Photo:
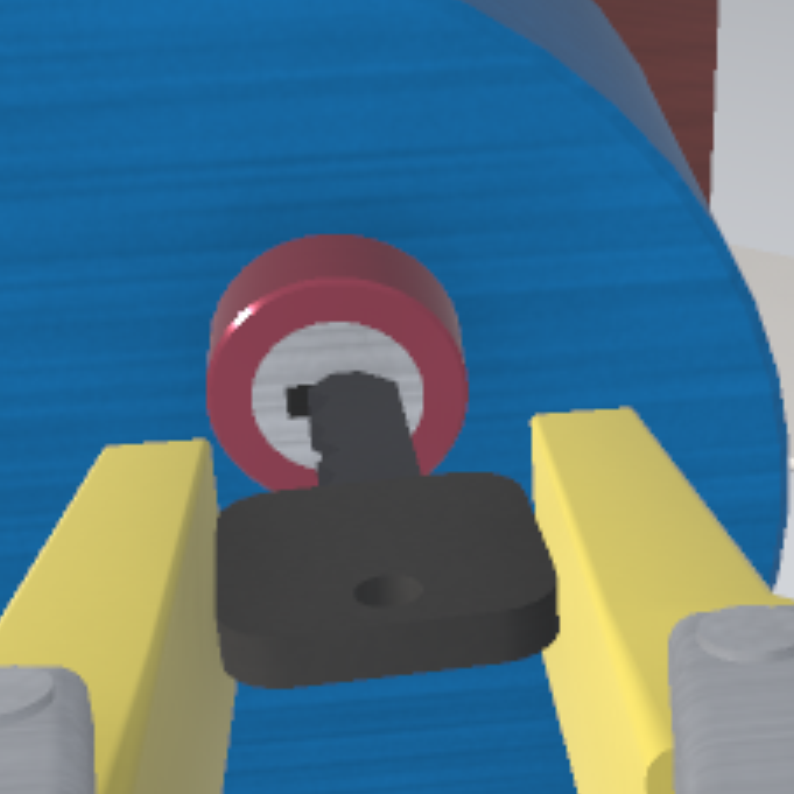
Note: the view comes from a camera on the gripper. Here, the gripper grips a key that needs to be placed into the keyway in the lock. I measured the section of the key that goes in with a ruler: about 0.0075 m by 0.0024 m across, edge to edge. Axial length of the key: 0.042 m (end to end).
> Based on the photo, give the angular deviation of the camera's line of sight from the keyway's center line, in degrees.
29
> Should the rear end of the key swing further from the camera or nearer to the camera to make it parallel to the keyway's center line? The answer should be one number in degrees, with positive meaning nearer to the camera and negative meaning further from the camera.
-9
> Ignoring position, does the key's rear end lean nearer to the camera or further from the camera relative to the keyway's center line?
nearer
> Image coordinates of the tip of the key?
(345, 386)
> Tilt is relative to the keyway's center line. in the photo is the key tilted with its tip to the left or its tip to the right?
left
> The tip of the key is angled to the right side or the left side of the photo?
It is angled to the left side.
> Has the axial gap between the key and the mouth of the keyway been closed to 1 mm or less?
yes
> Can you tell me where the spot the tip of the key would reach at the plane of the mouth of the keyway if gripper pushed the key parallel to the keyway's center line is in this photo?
(345, 384)
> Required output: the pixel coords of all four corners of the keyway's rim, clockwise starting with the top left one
(284, 386), (388, 378), (391, 411), (288, 419)
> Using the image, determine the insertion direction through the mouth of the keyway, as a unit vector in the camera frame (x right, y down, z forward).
[-0.10, -0.56, 0.83]
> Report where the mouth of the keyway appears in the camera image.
(338, 399)
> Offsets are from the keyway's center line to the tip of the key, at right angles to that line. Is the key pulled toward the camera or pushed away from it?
pulled
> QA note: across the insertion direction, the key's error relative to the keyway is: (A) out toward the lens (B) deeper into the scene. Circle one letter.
A
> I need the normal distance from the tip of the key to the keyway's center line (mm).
1
